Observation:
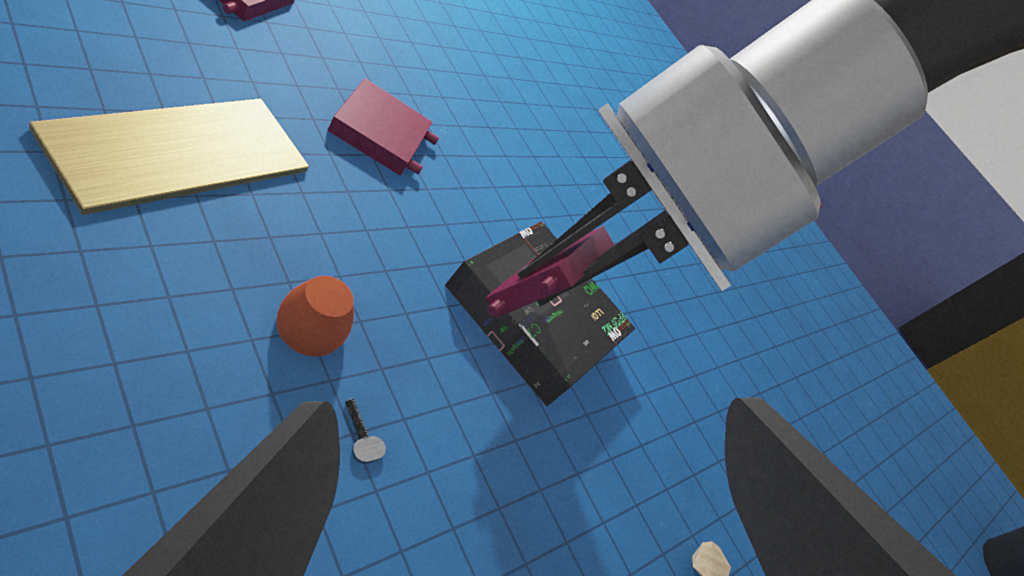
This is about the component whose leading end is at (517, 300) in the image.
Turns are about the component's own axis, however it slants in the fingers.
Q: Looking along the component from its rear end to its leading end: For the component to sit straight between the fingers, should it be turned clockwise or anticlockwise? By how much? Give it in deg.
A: 6° clockwise
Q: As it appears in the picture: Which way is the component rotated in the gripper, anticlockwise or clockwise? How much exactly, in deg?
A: 6° clockwise
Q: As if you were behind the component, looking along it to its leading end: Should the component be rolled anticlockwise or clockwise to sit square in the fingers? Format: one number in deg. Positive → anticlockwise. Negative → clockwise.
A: -6
